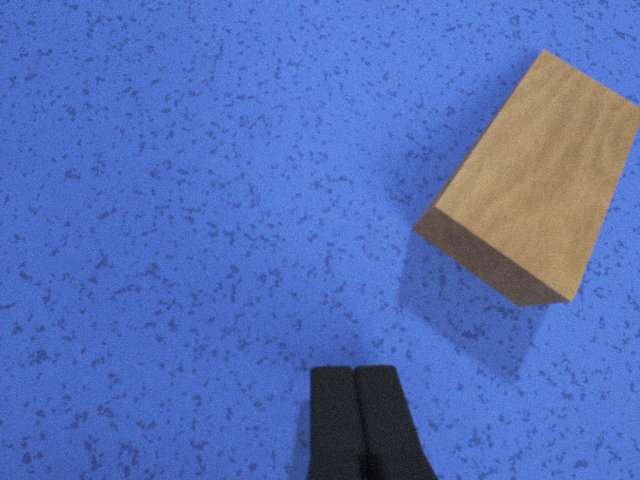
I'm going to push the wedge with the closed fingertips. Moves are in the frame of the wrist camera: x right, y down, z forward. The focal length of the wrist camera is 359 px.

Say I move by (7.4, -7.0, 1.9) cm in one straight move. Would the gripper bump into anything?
Yes.

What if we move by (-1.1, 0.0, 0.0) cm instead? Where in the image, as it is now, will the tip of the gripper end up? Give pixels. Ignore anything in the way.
(305, 381)

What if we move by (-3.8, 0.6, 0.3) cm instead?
(199, 400)

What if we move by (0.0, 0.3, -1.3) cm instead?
(358, 419)

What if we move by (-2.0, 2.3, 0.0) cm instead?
(269, 474)

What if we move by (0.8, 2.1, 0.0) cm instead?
(385, 469)

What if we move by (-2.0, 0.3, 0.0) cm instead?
(269, 394)
